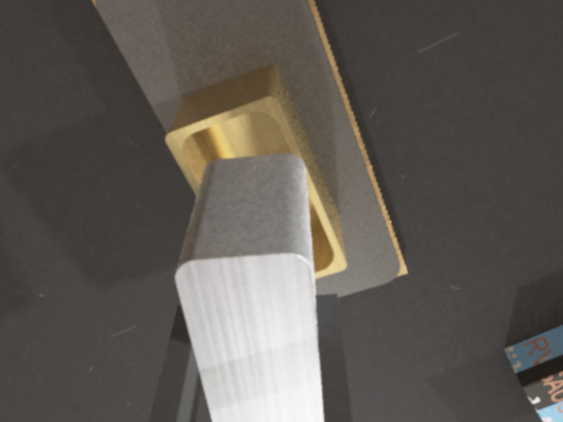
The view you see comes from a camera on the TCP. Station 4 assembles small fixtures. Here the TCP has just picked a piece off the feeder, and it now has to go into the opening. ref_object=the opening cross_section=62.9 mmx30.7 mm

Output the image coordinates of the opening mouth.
(263, 207)

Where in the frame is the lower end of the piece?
(265, 248)

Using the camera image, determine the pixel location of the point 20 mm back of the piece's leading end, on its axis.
(262, 298)

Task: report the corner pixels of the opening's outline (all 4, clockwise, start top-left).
(173, 139), (270, 104), (339, 265), (257, 290)

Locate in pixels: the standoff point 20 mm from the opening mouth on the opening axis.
(260, 245)

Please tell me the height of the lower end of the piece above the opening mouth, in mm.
24.6

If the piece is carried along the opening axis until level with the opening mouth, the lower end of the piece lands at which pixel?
(267, 201)

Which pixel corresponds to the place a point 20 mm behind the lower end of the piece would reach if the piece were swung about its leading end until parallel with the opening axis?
(262, 298)

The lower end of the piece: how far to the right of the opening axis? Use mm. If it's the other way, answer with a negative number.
1.3

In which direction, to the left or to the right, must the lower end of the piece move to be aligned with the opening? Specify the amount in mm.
1.3 mm left

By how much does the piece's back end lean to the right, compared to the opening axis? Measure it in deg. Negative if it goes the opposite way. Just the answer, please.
0

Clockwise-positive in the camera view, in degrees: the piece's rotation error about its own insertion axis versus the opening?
16°

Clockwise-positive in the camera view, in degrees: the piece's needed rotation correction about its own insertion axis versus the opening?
-16°

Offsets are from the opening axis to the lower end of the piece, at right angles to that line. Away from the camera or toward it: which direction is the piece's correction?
Away from the camera.

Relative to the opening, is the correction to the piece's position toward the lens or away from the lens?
Away from the lens
